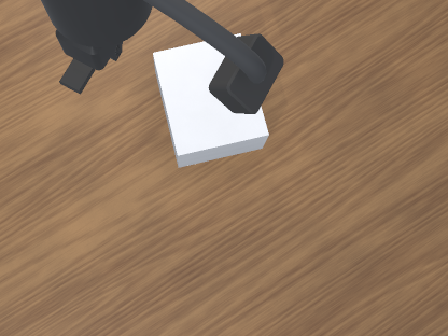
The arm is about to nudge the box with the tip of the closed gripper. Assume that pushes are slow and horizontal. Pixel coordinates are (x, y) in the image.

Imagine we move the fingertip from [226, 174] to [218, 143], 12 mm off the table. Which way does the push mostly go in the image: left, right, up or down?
up

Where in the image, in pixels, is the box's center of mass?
[208, 101]

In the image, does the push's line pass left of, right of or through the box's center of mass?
Through it

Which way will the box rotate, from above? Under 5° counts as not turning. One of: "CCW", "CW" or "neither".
neither
